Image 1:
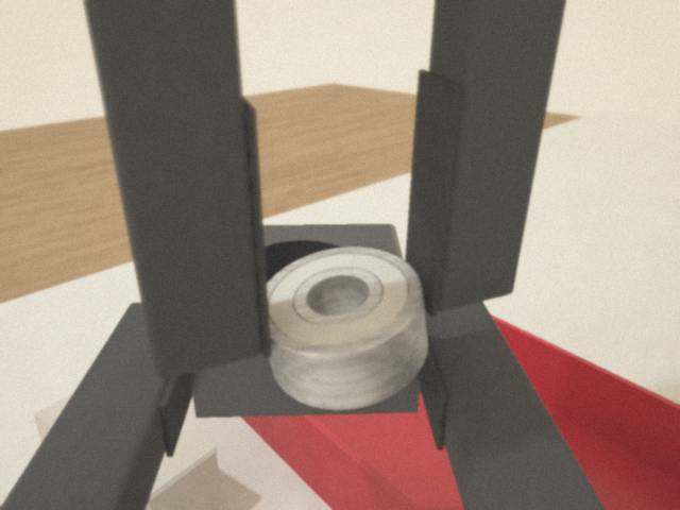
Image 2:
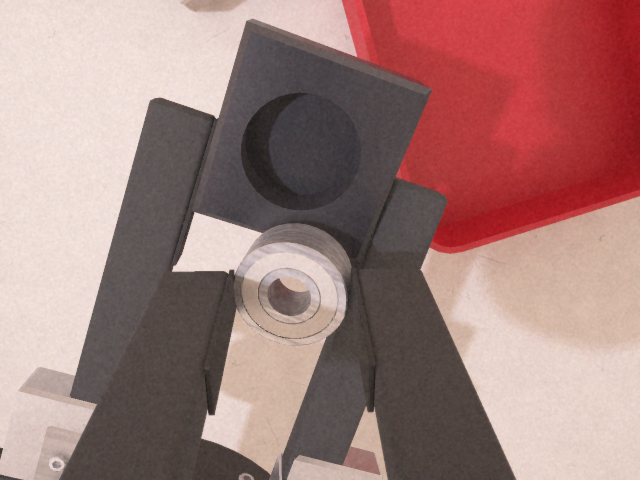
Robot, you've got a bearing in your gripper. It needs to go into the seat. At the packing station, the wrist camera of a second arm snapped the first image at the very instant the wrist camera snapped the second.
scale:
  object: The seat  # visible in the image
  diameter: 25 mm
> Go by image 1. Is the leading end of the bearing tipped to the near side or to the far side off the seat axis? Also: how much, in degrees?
Far side, 4 degrees

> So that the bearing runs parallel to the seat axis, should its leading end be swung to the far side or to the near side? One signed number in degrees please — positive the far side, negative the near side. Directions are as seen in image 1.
-4

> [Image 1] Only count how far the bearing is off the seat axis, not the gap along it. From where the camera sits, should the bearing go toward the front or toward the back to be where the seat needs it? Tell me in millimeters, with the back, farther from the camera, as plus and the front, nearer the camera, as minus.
+25.2 mm

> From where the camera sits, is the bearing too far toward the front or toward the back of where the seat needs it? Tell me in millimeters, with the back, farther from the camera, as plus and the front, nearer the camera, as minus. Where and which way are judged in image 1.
-25.2 mm

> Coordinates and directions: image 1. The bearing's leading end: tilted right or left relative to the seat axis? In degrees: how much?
Right, 10 degrees

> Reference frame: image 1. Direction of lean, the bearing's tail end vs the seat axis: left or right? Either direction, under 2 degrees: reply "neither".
Left

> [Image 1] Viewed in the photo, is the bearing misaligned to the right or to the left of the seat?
Right

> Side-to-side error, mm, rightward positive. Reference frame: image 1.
8.1 mm
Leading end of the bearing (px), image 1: [348, 346]
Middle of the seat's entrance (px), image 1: [299, 272]
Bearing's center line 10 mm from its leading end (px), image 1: [338, 296]
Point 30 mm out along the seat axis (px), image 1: [295, 119]
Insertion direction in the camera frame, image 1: [0.00, 0.87, 0.50]
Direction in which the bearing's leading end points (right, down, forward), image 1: [0.16, 0.81, 0.56]
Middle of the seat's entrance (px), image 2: [301, 153]
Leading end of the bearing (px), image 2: [298, 273]
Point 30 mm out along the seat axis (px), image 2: [301, 201]
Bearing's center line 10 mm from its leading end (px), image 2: [289, 295]
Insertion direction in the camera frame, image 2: [-0.03, -0.38, 0.92]
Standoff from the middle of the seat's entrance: 2.3 mm
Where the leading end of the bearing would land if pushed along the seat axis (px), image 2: [298, 269]
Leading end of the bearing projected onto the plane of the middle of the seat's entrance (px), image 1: [348, 358]

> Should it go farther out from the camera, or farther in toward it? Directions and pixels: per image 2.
Farther in toward the camera, 26.5 mm.

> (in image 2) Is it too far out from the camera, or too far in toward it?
Too far out from the camera, 26.5 mm.
